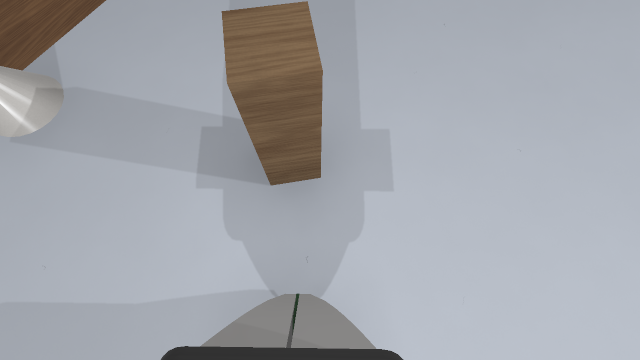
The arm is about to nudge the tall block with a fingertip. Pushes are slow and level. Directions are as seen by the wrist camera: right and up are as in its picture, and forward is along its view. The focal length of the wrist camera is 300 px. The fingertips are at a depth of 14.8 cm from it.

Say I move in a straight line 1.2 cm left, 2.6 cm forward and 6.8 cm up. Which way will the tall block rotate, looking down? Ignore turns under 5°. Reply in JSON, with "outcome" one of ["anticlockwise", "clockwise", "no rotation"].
{"outcome": "clockwise"}
